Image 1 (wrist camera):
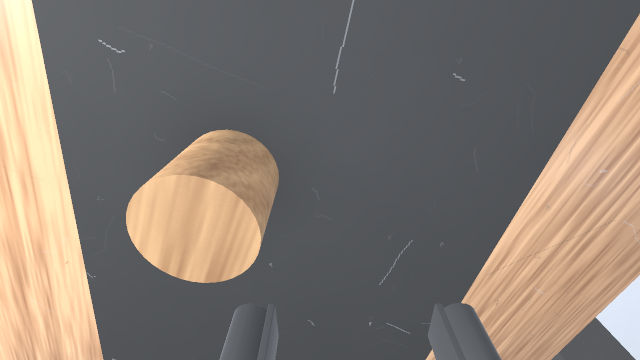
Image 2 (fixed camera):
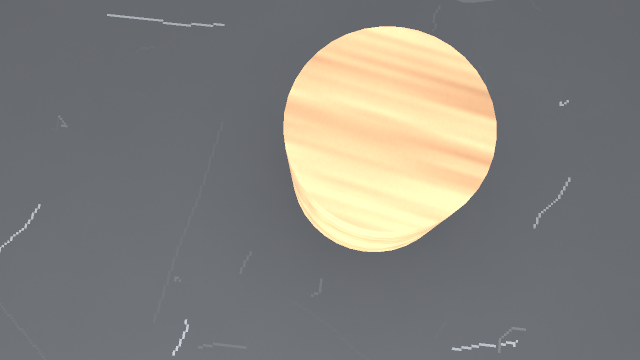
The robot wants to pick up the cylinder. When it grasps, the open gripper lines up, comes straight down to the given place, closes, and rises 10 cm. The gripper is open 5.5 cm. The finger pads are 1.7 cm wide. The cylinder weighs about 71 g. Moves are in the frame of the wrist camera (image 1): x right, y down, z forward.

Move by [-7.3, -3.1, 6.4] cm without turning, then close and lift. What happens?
A finger hits the cylinder on the way in.

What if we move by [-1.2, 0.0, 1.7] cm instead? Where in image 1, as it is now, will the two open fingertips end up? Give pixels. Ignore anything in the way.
[254, 300] and [386, 300]

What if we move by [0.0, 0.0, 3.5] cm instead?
[287, 284] and [403, 284]
